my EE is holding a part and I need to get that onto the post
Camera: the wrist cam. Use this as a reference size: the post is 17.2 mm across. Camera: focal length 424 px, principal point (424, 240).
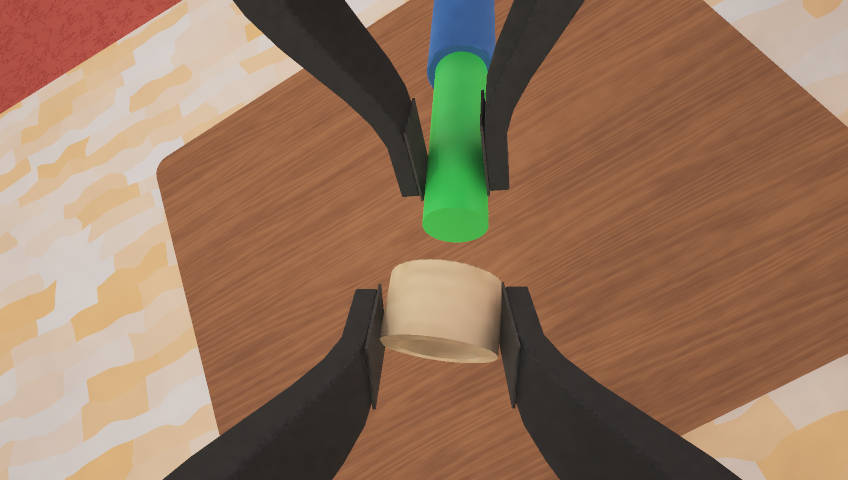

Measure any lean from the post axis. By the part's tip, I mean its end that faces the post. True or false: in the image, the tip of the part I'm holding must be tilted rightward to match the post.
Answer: False
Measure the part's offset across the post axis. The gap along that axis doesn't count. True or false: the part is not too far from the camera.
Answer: True
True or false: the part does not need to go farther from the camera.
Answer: False
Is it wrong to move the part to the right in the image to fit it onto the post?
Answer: No
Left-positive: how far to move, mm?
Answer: -1.5 mm
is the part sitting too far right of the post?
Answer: no
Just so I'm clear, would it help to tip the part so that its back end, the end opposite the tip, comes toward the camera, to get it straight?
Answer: Yes
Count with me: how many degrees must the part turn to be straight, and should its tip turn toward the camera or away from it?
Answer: 5 degrees, away from the camera.
